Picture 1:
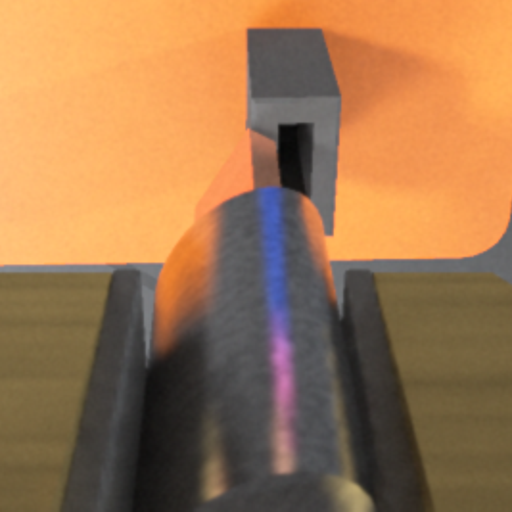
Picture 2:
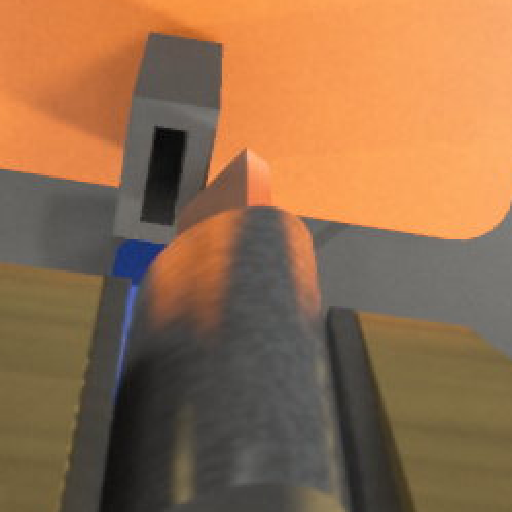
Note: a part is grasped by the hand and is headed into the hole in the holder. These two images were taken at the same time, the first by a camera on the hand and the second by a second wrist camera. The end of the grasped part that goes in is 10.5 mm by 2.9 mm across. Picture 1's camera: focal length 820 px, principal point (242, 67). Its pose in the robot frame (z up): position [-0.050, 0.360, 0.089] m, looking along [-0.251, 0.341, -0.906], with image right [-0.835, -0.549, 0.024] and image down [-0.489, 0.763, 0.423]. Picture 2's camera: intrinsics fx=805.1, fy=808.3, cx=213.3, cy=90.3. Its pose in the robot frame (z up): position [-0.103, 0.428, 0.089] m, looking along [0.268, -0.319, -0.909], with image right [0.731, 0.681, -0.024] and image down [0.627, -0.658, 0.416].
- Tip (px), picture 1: (234, 173)
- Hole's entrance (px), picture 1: (294, 172)
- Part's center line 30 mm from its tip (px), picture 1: (242, 422)
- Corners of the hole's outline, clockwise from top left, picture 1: (278, 123), (314, 122), (310, 218), (276, 219)
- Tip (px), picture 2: (222, 188)
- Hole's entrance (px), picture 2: (164, 177)
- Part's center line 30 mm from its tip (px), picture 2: (215, 430)
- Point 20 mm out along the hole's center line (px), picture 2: (143, 312)
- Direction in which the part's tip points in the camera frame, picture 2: [0.03, -0.42, 0.91]
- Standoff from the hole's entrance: 0 mm
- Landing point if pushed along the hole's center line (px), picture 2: (222, 188)
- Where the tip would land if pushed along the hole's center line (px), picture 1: (234, 172)
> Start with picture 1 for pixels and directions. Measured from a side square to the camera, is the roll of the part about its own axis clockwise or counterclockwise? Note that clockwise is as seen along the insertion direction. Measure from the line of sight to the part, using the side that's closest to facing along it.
Clockwise
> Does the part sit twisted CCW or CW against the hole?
It sits twisted 31° CW.
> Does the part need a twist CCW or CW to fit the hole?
It needs a 31° twist CCW.
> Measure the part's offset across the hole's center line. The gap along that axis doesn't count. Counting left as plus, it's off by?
6 mm
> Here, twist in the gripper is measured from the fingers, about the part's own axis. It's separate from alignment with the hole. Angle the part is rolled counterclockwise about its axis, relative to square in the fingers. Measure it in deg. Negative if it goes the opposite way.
-31
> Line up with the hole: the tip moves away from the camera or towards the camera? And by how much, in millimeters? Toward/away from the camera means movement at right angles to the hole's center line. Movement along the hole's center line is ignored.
Away, 1 mm
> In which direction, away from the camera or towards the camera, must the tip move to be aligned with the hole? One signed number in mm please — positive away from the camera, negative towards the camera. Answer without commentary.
1
